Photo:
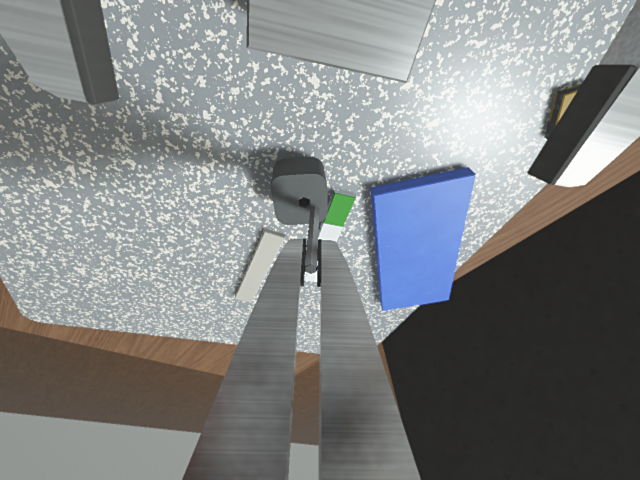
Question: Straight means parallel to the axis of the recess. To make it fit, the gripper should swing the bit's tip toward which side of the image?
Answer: Left

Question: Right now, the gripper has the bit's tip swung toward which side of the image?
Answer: Right

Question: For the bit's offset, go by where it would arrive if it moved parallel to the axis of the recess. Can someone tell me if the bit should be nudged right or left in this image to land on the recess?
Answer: It should be nudged left.

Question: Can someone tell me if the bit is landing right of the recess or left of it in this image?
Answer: It's landing right of it.

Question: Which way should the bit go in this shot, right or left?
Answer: It should go left.

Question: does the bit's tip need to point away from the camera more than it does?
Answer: no

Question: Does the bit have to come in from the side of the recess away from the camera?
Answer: Yes

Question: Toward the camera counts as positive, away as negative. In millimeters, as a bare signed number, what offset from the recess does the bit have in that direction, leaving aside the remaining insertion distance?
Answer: -5

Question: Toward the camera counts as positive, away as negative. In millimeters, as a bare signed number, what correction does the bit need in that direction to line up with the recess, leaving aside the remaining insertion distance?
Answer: 5
